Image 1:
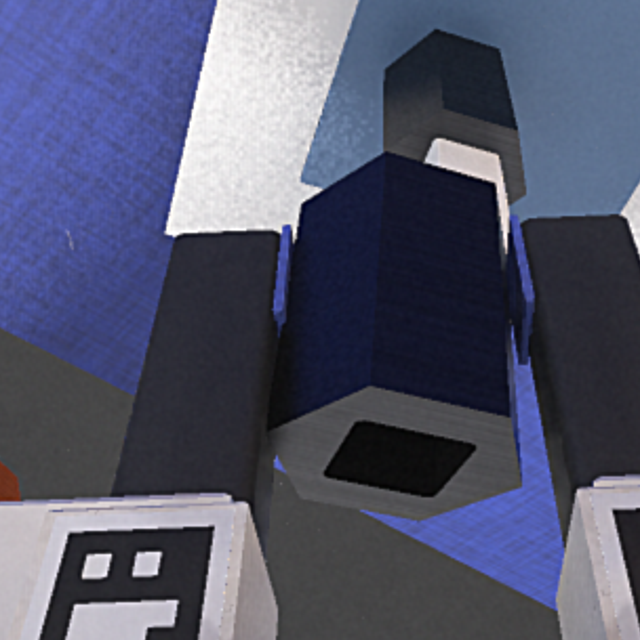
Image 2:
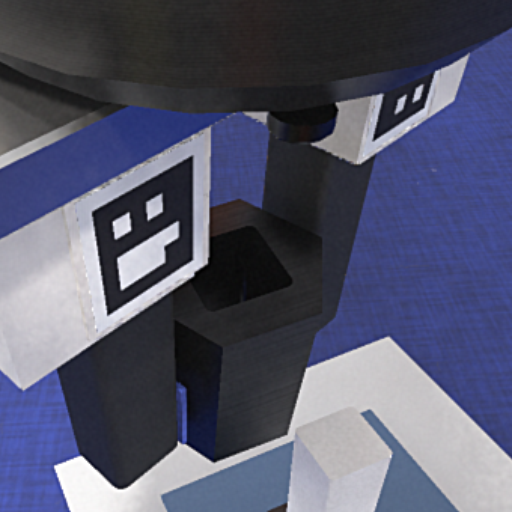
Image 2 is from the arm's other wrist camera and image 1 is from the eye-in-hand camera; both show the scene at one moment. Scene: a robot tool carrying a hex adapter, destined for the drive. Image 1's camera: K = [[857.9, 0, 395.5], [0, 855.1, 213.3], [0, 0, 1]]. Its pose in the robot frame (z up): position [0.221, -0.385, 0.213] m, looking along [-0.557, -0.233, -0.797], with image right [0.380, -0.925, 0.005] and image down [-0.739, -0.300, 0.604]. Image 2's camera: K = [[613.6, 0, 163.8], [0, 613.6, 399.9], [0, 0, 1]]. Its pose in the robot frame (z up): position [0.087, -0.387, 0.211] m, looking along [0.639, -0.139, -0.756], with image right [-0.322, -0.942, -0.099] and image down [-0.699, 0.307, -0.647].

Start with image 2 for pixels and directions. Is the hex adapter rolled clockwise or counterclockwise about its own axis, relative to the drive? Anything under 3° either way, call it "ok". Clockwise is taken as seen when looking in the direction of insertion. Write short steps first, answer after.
Across its leading end, its midline runs from (153, 419) to (285, 371)
Matched to the drive, that would run from (154, 420) to (284, 370)
So it's rolled about 1° clockwise
Answer: ok
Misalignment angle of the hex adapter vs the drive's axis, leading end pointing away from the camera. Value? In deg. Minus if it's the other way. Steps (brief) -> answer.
If it were straight, the hex adapter would be seen about 41° from end-on
It's seen about 33° from end-on
Its rear end leans 41 - 33 = 8° toward the camera, so its leading end points away from the camera
Answer: 8
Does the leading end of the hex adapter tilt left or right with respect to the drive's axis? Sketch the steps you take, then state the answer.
Leading end at (220, 395)
30 mm back along its center line: (230, 282)
If it were straight, that would be at (215, 263)
The difference has a component of 18.5 px right
At about 6.8 px/mm, that's 18.5 / 6.8 = 2.7 mm
Its rear end leans asin(2.7 / 30) = 5° that way, so its leading end points left
Answer: left
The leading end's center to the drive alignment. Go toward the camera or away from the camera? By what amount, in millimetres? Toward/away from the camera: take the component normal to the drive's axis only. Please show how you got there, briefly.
Image 2: leading end at (220, 395), drive at (342, 441)
Image 1: leading end at (406, 230), drive at (471, 318)
Let g be the gap along the axis, d the offset away from image 2's camera, and s the offset to the right in image 2
s ≈ -22.4 mm
In image 2 it looks 3.9 mm out along the axis: 0.61 g + 0.78 d + 0.13 s = 3.9
In image 1 it looks -12.4 mm out along the axis: 0.7 g - 0.37 d + 0.61 s = -12.4
Solving: g = 4.5 mm, d = 5.2 mm
Answer: toward, 5.2 mm
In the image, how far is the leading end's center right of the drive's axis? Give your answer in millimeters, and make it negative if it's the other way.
-22.4
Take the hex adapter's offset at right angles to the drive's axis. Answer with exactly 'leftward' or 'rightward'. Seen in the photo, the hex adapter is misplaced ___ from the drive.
leftward
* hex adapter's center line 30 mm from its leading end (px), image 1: (398, 433)
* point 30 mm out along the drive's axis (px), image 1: (490, 490)
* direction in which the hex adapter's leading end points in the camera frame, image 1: [0.04, -0.72, 0.70]
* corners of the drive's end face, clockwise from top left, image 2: (293, 429), (352, 404), (394, 454), (331, 481)
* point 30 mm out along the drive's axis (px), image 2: (368, 316)
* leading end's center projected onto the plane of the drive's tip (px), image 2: (221, 410)
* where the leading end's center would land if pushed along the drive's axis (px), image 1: (406, 209)
